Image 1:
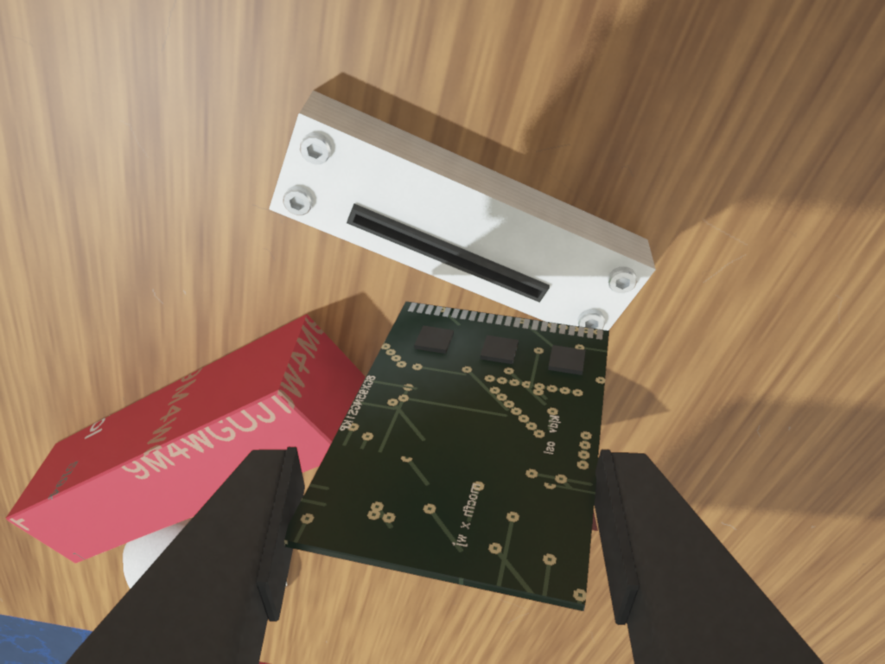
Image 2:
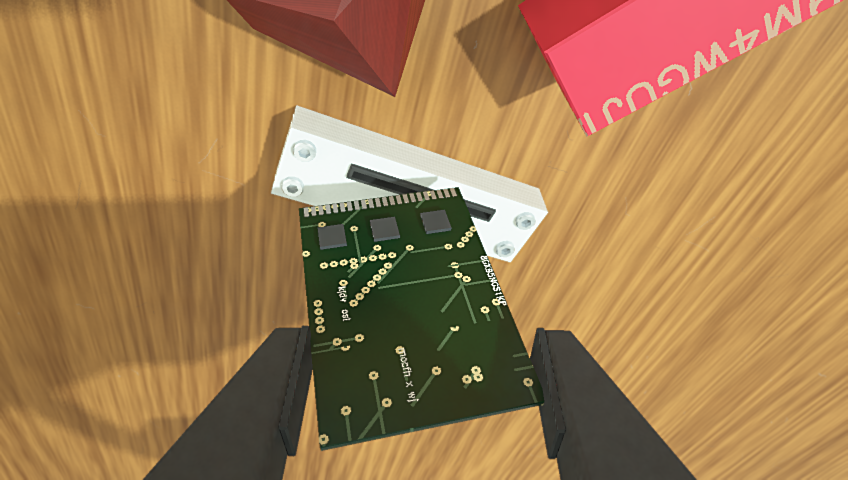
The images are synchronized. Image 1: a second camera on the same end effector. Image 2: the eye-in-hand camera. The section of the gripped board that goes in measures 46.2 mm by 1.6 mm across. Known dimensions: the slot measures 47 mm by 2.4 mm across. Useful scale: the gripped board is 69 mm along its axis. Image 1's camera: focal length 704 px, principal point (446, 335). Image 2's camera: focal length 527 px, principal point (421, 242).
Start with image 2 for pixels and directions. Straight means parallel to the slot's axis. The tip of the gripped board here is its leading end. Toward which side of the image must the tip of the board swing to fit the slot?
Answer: Right
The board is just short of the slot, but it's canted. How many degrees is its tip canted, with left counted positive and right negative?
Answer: +9°
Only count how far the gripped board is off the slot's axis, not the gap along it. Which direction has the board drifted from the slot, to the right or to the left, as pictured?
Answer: It has drifted to the left.
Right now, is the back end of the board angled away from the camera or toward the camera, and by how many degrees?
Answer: Away from the camera, 4 degrees
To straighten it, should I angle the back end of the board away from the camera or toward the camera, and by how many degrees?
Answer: Toward the camera, 4 degrees
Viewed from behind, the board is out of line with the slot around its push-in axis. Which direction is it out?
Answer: Counterclockwise
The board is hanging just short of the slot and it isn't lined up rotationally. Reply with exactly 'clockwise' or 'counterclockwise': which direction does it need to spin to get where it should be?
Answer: clockwise
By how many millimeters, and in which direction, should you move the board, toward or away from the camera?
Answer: 9 mm away from the camera
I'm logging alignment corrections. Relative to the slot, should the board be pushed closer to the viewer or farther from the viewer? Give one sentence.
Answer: It should be pushed farther from the viewer.
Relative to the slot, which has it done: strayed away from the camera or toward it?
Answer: toward
